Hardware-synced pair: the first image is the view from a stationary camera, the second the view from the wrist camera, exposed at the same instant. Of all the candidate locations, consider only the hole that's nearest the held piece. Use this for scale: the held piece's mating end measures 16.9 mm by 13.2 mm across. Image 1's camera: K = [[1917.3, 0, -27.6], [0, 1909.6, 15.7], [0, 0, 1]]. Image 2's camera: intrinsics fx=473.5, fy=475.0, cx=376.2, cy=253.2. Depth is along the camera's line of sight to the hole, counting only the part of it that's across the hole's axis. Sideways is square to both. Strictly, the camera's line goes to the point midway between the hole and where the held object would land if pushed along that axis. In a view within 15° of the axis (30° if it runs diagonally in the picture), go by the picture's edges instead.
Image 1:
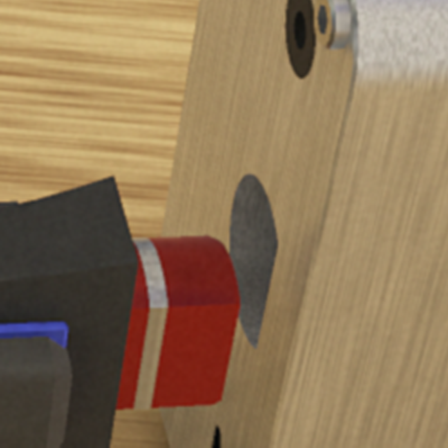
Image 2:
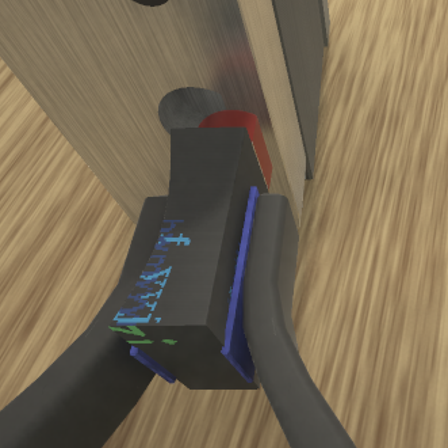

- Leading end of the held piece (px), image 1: (220, 320)
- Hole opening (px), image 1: (253, 261)
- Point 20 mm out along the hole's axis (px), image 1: (62, 270)
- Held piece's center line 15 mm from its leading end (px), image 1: (70, 326)
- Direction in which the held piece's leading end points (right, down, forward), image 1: [0.99, -0.02, 0.14]
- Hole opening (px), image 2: (205, 123)
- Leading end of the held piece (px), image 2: (241, 141)
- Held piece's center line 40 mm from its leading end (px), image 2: (203, 329)
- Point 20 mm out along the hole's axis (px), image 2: (185, 200)
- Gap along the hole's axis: 5.7 mm
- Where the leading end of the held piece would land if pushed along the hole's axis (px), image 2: (245, 120)
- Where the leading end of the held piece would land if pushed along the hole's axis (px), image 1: (275, 317)
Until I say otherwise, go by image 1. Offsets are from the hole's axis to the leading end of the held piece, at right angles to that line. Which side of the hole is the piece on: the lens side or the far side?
the lens side
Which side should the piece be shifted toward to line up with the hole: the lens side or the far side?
the far side
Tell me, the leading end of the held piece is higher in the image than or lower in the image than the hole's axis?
Lower
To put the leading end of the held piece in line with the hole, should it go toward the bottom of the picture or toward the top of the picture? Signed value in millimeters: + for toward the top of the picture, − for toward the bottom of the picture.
5.7
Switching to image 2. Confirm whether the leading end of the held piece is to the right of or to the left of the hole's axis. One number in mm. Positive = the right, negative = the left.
7.5
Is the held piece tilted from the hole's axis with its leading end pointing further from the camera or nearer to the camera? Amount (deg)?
Nearer, 0.1 degrees
